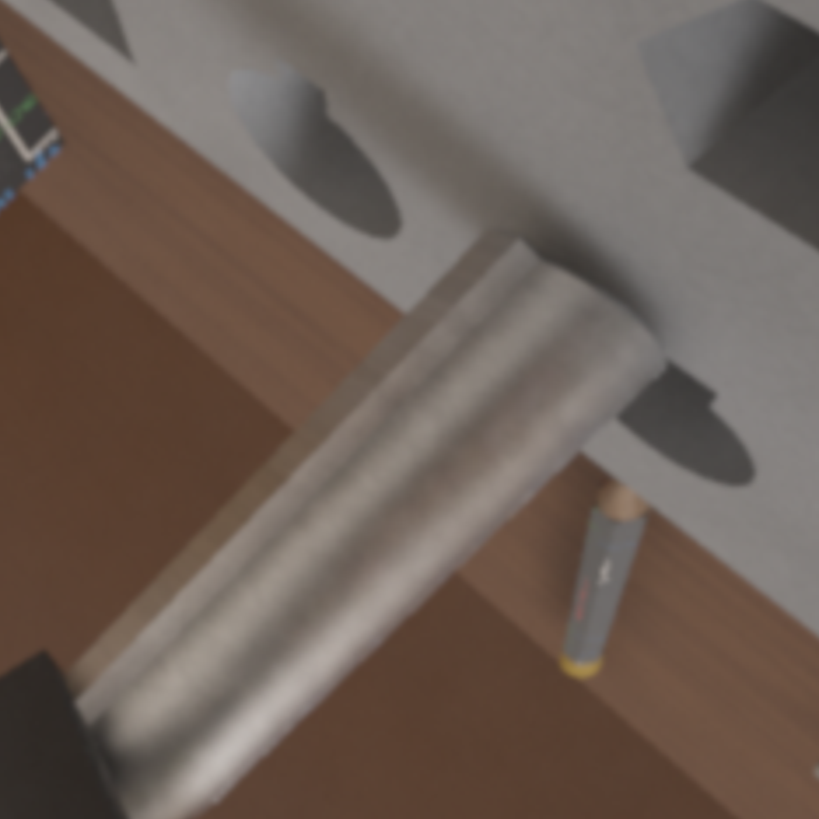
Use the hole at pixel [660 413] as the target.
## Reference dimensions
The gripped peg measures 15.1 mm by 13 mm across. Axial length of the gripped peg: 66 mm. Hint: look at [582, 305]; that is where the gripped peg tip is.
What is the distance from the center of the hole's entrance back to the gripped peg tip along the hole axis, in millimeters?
1
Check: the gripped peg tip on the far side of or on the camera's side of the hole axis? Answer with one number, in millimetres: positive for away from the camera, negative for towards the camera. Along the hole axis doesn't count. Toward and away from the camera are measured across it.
-10
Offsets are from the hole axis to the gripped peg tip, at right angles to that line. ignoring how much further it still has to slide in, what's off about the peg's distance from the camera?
it's too close
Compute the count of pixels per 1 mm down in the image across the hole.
14.9
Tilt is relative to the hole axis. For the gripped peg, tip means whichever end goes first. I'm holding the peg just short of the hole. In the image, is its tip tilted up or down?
Up
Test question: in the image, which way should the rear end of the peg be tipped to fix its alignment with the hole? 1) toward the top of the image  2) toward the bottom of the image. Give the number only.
1
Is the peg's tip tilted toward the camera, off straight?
Yes.
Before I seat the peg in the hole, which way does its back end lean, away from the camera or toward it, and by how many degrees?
Away from the camera, by 6 degrees.
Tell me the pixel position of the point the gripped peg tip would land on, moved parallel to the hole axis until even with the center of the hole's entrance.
[594, 294]
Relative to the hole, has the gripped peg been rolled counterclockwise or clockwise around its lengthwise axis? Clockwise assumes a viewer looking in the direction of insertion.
counterclockwise
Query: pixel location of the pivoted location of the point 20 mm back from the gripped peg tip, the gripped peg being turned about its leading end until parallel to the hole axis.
[341, 508]
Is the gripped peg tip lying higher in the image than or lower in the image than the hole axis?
higher
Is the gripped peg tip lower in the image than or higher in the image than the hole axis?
higher
